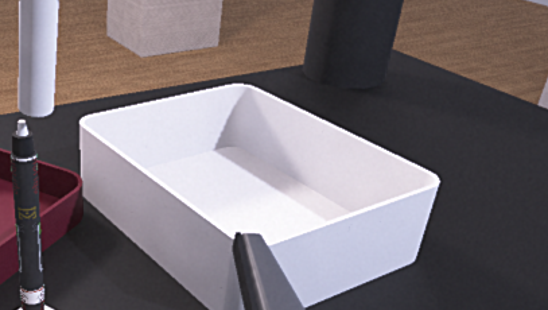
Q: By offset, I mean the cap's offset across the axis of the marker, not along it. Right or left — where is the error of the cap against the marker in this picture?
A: Right
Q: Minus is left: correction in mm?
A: -5.7 mm
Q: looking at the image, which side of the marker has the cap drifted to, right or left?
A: right
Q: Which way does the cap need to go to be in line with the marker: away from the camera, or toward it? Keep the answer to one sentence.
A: It needs to go away from the camera.
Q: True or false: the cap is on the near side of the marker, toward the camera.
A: True
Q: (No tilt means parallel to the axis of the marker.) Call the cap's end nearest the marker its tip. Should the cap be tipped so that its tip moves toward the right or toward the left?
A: Its tip should move toward the right.
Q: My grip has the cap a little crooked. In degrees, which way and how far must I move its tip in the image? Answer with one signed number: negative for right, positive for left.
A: -4°
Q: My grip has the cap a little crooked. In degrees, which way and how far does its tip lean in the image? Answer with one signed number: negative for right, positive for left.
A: 4°
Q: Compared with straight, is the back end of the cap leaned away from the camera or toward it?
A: Toward the camera
